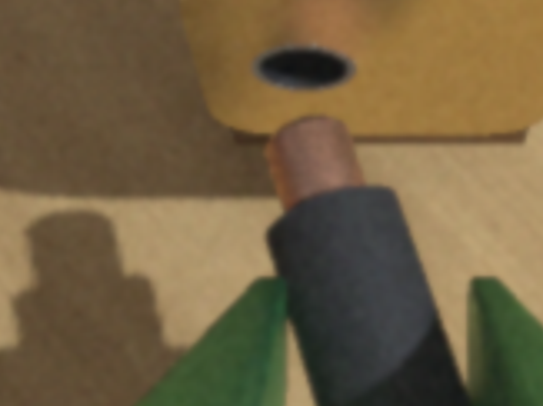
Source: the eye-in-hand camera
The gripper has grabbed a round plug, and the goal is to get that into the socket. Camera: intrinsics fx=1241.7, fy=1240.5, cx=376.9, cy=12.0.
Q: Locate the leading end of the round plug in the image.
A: (302, 129)
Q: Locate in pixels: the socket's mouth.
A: (303, 68)
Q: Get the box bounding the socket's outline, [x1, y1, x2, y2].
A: [258, 48, 348, 88]
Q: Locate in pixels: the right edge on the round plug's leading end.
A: (331, 121)
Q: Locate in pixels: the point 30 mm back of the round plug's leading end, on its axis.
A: (367, 326)
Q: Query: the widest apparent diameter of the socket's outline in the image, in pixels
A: 90 px
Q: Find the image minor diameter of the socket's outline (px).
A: 40 px
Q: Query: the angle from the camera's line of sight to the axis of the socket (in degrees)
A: 64°
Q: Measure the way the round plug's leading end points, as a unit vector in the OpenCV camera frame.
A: [-0.31, -0.83, 0.47]
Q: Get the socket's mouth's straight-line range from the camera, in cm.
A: 17.3 cm
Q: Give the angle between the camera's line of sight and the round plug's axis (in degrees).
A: 66°
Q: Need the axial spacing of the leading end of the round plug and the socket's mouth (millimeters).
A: 5.1 mm
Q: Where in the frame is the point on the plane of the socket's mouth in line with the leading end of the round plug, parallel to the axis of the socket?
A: (303, 96)
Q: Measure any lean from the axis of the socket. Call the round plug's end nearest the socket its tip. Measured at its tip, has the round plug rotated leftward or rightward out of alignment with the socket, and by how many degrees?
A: Leftward, 18°
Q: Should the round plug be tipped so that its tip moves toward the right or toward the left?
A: Its tip should move toward the right.
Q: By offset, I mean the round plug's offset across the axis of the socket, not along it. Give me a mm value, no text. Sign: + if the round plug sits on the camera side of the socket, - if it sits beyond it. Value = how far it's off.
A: -9.1
